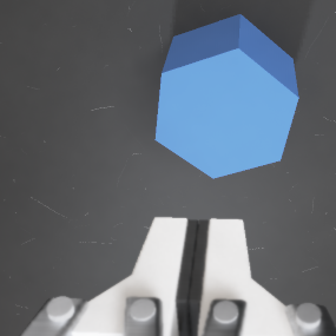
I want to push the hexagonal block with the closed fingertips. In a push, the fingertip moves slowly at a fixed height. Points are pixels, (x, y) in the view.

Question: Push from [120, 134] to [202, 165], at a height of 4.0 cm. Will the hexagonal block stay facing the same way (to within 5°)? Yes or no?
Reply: No
